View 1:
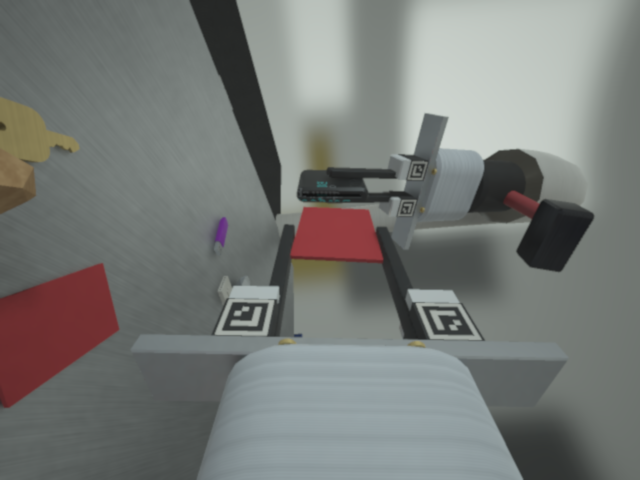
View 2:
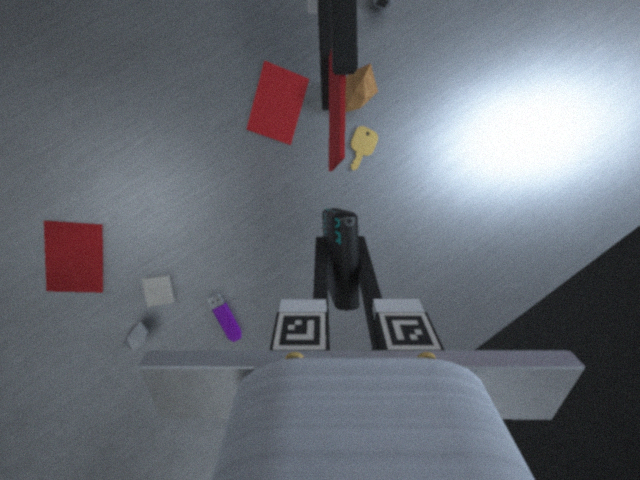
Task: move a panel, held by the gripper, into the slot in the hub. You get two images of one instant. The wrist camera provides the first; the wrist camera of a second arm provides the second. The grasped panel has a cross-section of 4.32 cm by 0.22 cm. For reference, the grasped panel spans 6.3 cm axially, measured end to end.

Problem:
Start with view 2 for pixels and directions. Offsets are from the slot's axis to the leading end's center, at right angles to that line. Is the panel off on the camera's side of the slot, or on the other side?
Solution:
the camera's side
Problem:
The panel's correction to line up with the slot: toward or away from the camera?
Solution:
Away
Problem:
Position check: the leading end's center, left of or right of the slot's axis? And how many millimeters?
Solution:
Left, 1 mm
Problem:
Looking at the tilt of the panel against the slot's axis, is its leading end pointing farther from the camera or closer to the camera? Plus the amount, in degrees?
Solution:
Closer, 3°
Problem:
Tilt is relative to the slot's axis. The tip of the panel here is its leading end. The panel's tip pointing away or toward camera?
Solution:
toward
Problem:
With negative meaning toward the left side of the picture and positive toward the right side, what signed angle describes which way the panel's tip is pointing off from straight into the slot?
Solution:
-2°
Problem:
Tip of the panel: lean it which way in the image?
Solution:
Right
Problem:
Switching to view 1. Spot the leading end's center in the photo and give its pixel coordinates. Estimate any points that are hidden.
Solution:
(336, 209)
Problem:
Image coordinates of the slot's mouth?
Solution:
(331, 195)
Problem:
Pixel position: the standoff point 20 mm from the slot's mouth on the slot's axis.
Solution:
(332, 206)
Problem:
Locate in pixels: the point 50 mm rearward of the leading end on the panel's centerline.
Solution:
(336, 245)
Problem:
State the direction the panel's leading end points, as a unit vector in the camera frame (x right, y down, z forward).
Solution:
[0.05, -0.46, 0.88]
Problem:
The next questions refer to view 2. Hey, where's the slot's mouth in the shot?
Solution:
(337, 210)
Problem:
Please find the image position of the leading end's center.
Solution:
(335, 166)
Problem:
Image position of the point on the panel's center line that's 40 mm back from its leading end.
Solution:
(336, 83)
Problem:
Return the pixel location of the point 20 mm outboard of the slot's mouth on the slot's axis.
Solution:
(336, 171)
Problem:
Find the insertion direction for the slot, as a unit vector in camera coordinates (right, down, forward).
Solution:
[0.04, 0.99, 0.16]
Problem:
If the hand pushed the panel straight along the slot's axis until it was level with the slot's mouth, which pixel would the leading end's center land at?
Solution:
(336, 210)
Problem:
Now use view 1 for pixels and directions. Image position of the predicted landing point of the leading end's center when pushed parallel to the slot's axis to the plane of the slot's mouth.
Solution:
(334, 196)
